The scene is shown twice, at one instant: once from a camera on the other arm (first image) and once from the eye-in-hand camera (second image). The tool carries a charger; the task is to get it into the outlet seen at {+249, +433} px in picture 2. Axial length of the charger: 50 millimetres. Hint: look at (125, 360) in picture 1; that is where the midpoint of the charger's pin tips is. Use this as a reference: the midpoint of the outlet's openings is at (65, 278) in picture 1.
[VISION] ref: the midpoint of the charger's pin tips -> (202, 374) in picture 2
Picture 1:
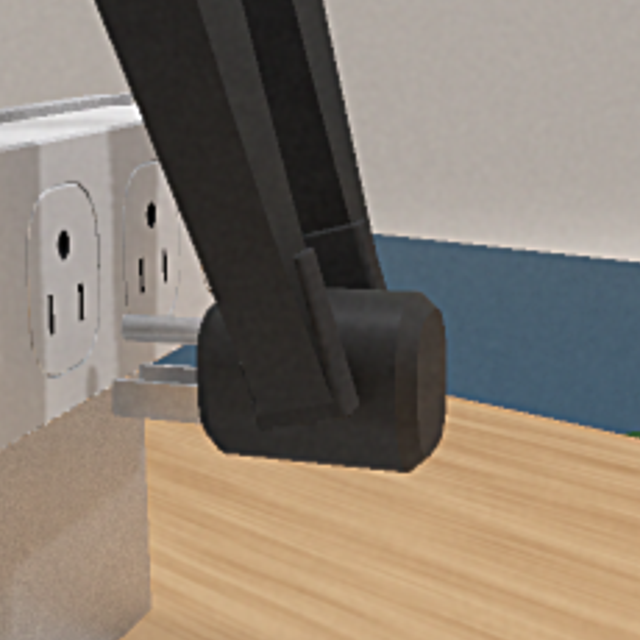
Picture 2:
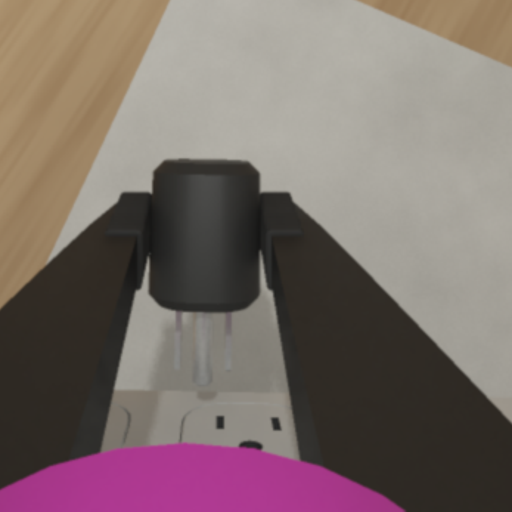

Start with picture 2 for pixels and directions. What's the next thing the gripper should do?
Move the charger 11.0 mm right and 15.7 mm towards the camera. Then slide it straight in.
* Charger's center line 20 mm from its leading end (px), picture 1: (240, 368)
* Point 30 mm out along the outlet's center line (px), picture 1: (241, 285)
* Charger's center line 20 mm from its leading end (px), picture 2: (204, 285)
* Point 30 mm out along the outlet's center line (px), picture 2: (249, 283)
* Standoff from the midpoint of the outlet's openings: 6.1 mm
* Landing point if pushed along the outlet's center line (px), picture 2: (201, 402)
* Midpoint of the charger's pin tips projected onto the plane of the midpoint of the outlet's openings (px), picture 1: (93, 357)
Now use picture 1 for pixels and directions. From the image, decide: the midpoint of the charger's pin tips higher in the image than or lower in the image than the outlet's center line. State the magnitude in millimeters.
13.5 mm lower
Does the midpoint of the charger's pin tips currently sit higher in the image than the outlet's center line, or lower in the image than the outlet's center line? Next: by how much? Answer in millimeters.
13.5 mm lower
